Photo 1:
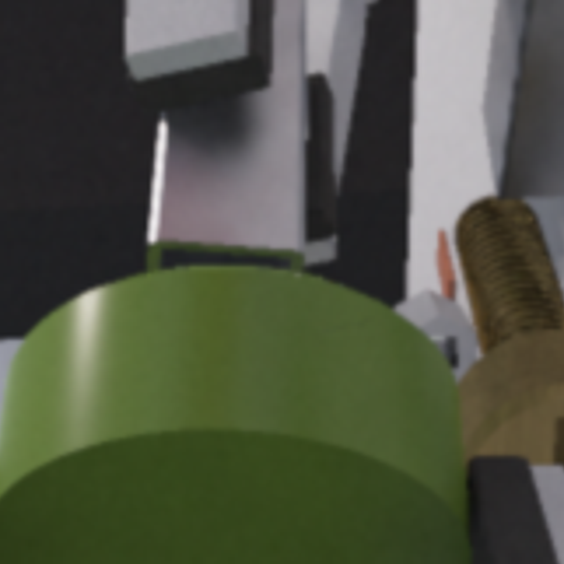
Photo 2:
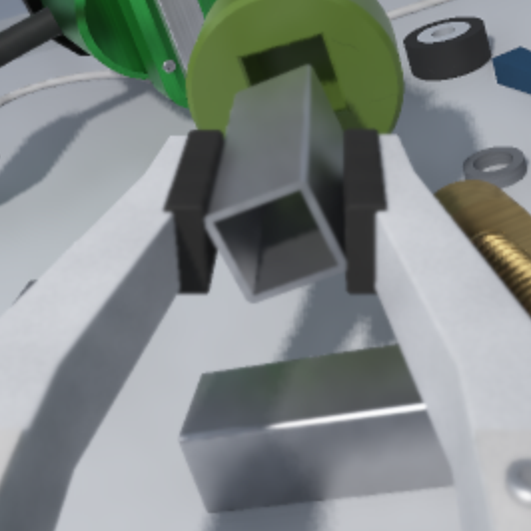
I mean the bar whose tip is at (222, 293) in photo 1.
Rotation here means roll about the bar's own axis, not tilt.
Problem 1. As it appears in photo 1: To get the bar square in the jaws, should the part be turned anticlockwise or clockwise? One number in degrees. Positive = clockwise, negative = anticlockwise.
-23
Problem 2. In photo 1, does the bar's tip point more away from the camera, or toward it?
Toward
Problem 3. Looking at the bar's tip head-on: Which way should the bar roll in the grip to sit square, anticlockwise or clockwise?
Anticlockwise
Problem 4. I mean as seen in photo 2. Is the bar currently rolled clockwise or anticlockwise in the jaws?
Anticlockwise
